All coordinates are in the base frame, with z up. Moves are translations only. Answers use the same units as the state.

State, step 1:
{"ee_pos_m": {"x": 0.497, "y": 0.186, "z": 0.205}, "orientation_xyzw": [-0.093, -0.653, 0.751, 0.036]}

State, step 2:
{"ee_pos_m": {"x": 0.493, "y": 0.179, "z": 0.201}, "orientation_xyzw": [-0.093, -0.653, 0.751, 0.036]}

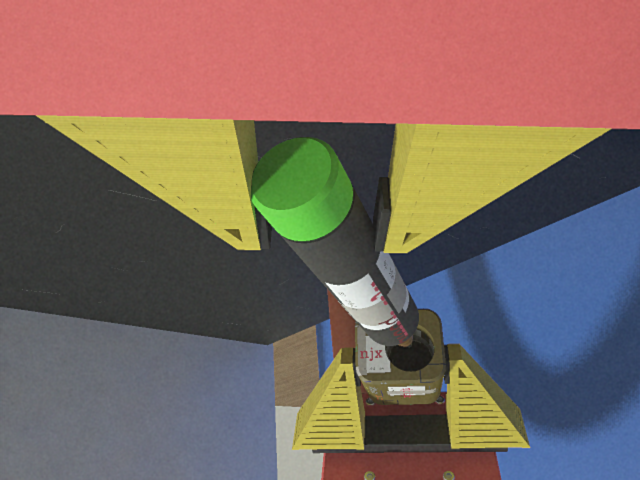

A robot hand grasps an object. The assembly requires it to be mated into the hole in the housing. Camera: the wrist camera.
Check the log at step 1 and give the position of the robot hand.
{"x": 0.497, "y": 0.186, "z": 0.205}
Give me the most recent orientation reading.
[-0.093, -0.653, 0.751, 0.036]
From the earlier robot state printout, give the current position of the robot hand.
{"x": 0.493, "y": 0.179, "z": 0.201}
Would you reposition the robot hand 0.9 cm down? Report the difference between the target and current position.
{"x": 0.000, "y": 0.000, "z": -0.009}
